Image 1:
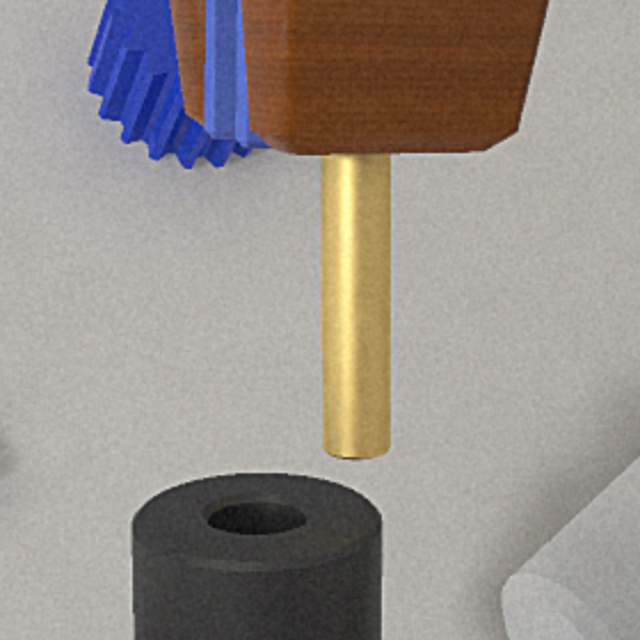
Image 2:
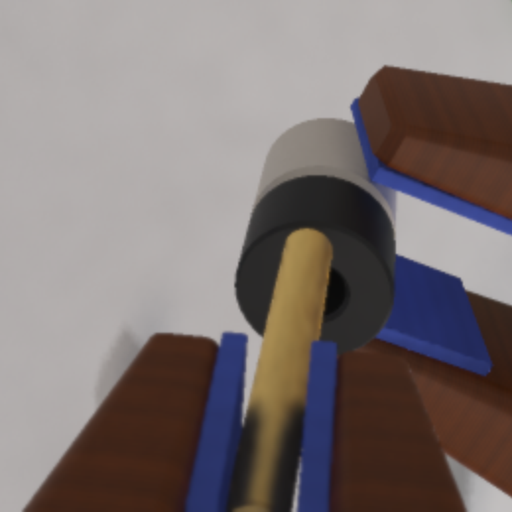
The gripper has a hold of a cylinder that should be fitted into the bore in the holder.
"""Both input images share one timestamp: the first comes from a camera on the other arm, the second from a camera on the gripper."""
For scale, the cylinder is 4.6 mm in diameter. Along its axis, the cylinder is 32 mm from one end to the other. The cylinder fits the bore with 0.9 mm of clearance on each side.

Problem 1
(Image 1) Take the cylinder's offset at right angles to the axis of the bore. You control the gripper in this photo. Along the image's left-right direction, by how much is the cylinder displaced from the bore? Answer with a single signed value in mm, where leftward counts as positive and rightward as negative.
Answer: -7 mm
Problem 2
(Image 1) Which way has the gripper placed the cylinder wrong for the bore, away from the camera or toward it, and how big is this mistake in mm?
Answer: Away from the camera, 3 mm.
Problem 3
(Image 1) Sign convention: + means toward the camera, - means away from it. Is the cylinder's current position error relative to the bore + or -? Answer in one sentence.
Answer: The error is -.
